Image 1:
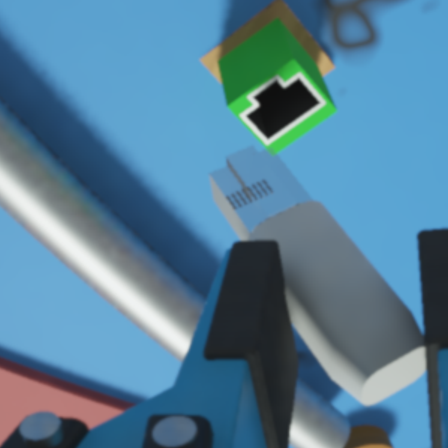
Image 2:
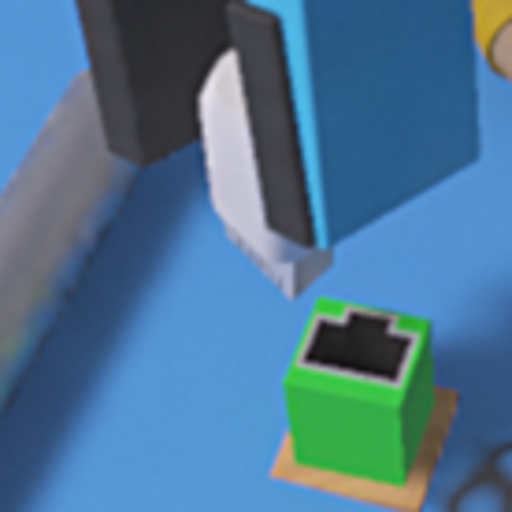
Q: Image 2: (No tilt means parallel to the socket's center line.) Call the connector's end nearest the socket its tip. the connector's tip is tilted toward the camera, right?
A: no
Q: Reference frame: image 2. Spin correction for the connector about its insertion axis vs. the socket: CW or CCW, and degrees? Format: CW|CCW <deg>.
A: CCW 28.7
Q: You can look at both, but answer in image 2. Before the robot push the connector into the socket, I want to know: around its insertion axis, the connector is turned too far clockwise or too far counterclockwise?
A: Too far clockwise
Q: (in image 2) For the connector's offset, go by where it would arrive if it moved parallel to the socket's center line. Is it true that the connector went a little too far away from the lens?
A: Yes
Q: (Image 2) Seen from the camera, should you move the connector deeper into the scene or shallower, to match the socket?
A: Shallower
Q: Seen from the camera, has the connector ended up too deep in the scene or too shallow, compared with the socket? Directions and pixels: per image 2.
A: Too deep
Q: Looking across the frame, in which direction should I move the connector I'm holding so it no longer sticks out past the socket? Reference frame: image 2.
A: To the right.
